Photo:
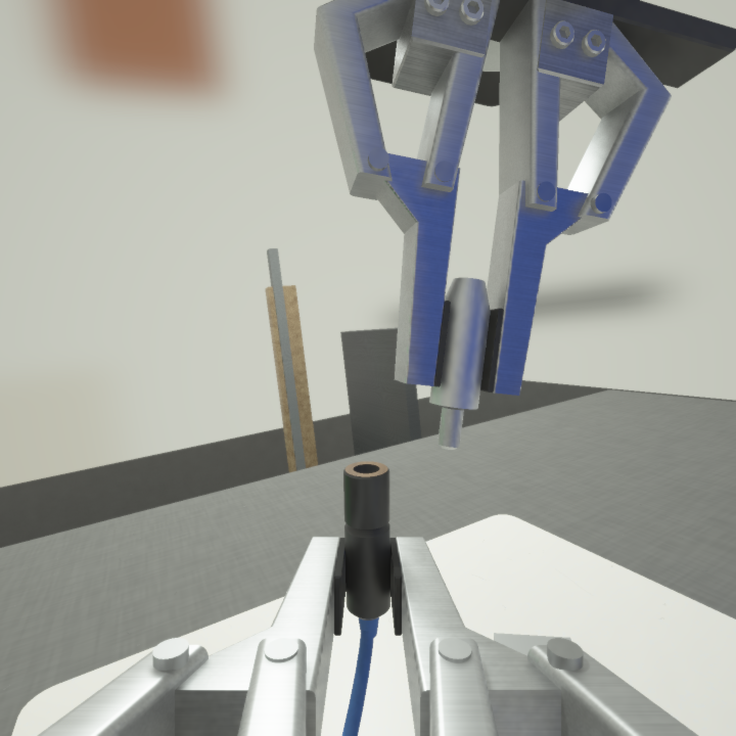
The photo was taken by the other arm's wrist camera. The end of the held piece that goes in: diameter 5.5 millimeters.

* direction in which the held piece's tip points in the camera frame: [-0.12, 0.99, 0.04]
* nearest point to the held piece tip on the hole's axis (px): x=366, y=464
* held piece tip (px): x=448, y=448
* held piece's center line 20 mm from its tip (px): x=457, y=369
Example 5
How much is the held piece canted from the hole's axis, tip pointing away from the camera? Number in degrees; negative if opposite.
-6
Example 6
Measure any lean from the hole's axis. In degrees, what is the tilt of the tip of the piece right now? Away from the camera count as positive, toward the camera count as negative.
-6°
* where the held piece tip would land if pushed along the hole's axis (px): x=448, y=452
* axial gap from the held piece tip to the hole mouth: 1 mm
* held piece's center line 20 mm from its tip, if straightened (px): x=448, y=369
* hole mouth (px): x=366, y=468
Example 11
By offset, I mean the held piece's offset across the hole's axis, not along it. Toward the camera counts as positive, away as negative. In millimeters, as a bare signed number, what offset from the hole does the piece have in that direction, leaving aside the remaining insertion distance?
-13
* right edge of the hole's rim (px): x=379, y=469
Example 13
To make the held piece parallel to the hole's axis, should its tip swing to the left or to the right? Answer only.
right
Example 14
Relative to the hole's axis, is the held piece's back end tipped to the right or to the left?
right
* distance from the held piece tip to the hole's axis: 23 mm
